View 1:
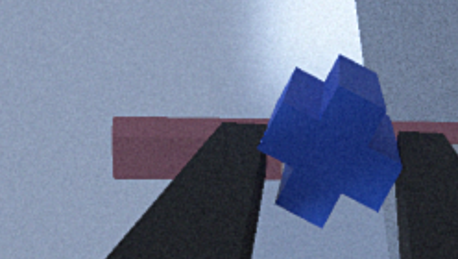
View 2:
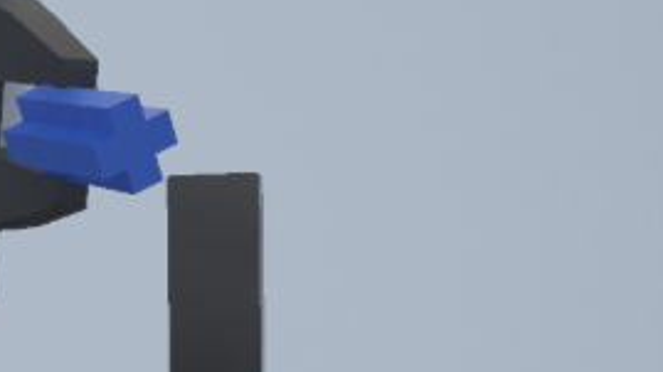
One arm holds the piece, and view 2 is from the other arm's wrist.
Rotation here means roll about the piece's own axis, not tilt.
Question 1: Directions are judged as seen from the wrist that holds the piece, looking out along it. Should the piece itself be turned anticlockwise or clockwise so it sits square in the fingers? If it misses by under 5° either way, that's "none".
Anticlockwise
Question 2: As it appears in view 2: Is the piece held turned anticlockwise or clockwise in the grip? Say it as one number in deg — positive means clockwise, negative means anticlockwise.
-25.3
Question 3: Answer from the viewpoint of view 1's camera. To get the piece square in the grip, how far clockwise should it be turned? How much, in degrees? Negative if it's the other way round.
-25.3
